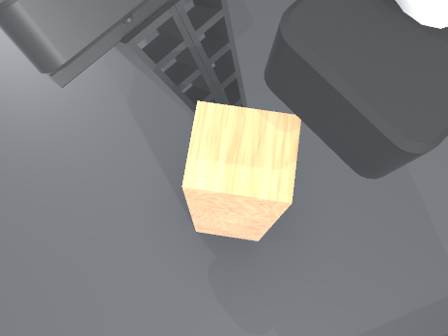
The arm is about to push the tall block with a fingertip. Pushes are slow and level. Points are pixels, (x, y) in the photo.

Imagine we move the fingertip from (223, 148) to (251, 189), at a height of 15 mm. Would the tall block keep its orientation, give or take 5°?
No.
